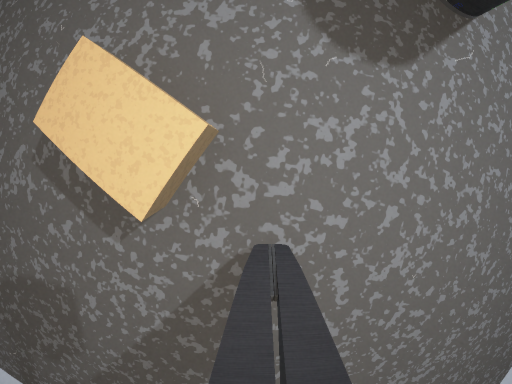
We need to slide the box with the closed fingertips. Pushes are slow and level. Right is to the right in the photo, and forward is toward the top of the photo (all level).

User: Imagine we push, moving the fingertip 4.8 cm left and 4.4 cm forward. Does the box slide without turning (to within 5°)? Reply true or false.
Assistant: true

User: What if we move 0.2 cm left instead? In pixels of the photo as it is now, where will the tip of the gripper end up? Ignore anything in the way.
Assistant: (266, 246)

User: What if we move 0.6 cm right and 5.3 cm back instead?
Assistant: (278, 328)

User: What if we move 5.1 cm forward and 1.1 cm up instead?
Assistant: (273, 145)
